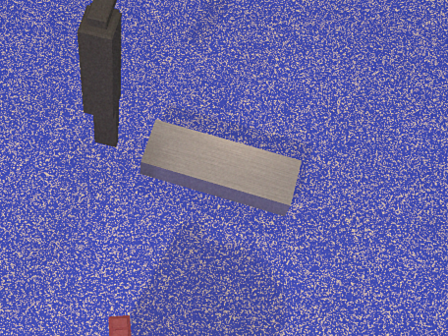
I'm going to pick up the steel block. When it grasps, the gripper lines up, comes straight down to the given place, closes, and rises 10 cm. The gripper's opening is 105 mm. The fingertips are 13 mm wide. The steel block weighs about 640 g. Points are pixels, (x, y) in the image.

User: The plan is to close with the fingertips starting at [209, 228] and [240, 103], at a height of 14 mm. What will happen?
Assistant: It's held firmly, and lifts cleanly.
